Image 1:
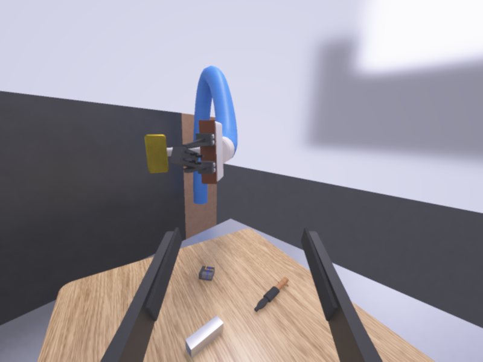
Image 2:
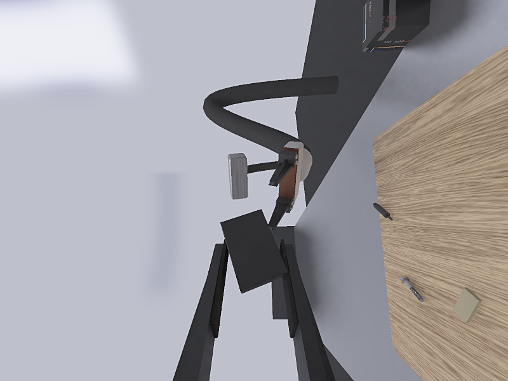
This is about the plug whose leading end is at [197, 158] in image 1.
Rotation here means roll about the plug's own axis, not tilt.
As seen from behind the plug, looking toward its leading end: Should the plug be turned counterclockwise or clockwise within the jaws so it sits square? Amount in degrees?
20 degrees clockwise
